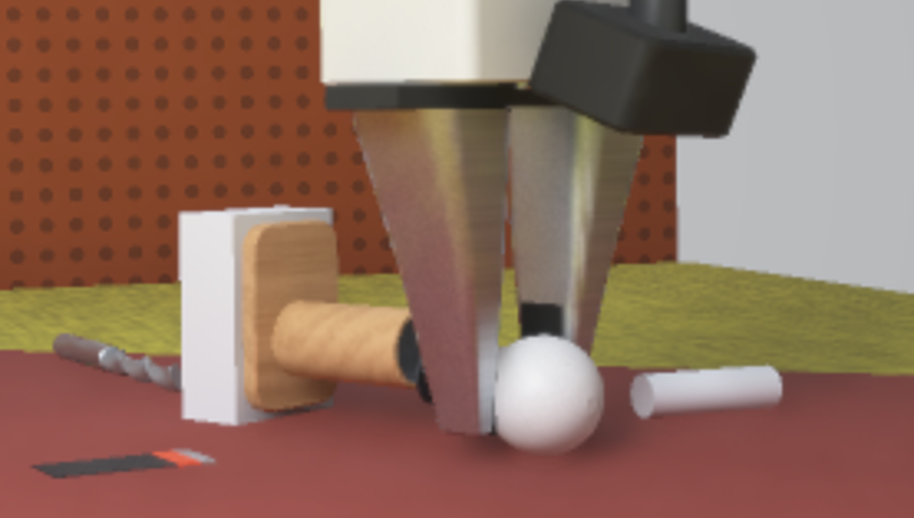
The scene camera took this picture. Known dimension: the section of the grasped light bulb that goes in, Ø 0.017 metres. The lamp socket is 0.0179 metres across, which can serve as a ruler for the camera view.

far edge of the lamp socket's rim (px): (439, 351)
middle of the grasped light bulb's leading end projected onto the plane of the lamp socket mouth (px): (406, 370)
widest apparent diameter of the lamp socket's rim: 68 px
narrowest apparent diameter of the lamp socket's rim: 42 px
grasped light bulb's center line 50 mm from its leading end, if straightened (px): (597, 389)
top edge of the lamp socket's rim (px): (421, 316)
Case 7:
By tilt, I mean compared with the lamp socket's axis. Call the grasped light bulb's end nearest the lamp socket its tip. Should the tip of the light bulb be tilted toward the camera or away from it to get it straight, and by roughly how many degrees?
Toward the camera, 3°
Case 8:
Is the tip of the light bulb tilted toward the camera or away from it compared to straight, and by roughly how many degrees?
Away from the camera, 3°
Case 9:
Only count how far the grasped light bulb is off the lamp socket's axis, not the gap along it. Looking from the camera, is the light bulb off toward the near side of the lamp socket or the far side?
Near side
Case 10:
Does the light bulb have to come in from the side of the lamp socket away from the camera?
No
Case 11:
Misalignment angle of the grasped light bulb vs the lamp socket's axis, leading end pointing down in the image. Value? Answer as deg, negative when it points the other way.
-4
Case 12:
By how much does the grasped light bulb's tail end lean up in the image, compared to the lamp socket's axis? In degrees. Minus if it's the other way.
-4
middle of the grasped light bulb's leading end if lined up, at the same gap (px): (447, 352)
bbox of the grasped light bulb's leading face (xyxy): [415, 343, 454, 402]
